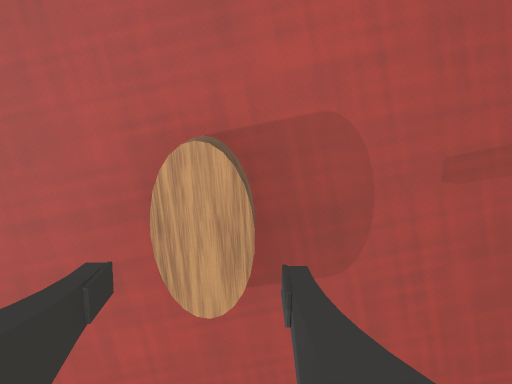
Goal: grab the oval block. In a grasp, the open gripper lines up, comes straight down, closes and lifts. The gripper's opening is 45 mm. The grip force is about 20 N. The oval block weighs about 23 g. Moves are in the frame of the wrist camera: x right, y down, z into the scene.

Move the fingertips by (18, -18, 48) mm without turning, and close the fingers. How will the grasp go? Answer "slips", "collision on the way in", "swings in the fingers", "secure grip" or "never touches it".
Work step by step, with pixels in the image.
Open fingertips: (203, 205) and (321, 207)
Their height above the table: 3 mm
Way in: a finger hits the oval block at (195, 205).
Answer: collision on the way in

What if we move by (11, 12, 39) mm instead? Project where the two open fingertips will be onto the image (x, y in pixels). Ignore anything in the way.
(180, 289) and (305, 291)

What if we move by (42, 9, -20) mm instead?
(273, 336) and (476, 340)

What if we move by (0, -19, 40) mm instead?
(150, 203) and (274, 205)

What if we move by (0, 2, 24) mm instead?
(137, 270) and (277, 272)

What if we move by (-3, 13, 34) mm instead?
(137, 294) and (266, 296)

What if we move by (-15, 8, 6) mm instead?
(68, 301) and (227, 304)

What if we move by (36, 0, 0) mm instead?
(248, 276) and (416, 279)
